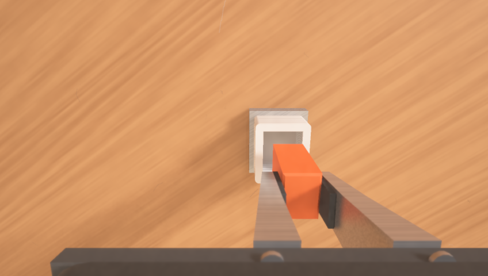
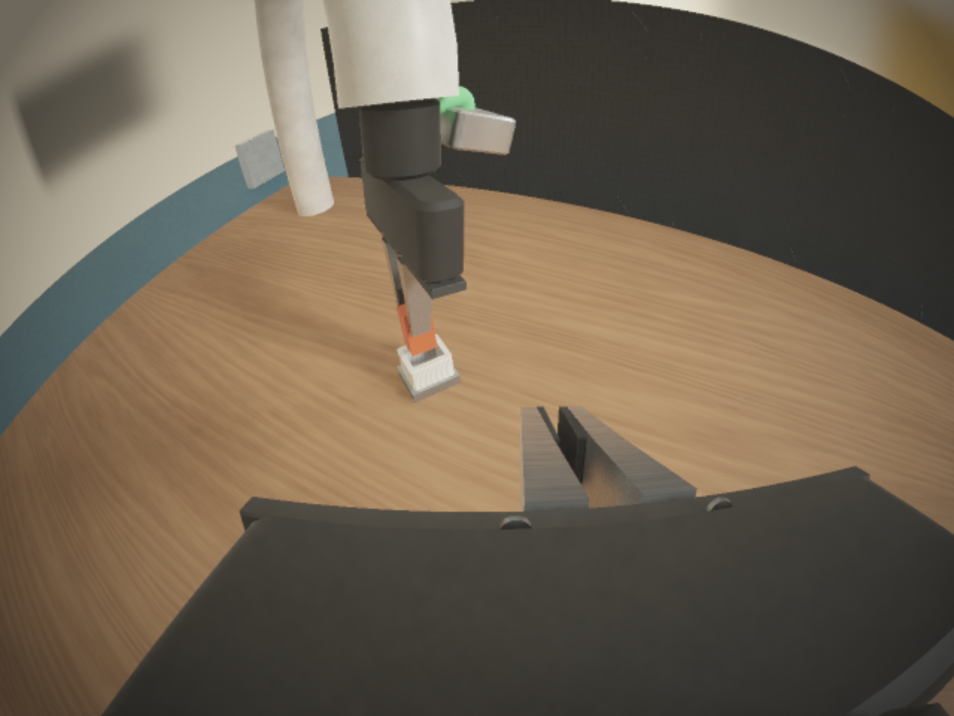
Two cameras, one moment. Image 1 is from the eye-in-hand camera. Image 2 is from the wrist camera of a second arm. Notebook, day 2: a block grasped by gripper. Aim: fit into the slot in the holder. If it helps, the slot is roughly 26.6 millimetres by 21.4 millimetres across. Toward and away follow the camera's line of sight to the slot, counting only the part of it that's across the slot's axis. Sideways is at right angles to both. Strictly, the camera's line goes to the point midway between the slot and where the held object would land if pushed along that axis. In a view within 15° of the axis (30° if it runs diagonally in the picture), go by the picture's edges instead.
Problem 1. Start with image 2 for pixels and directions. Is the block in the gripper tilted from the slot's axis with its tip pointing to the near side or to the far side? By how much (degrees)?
0°

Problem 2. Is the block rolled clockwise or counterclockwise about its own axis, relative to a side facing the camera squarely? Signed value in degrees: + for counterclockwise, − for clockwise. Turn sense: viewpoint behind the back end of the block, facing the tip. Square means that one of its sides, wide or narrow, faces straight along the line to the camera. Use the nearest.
15

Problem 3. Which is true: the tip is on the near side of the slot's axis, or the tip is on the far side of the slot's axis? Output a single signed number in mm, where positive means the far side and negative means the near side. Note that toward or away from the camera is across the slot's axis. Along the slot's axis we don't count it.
-1.6
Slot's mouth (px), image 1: (282, 154)
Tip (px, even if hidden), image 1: (286, 162)
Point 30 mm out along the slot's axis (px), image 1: (291, 177)
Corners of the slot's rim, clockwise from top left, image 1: (263, 131), (303, 131), (300, 176), (262, 176)
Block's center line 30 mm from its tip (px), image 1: (297, 188)
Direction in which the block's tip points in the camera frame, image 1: [0.00, -0.28, 0.96]
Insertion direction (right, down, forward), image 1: [0.00, -0.29, 0.96]
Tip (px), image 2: (421, 346)
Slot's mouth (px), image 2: (423, 352)
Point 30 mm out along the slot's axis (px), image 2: (417, 322)
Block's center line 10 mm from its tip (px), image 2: (419, 336)
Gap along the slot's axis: 8.1 mm
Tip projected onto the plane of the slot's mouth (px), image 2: (422, 353)
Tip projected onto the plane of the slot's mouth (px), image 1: (284, 156)
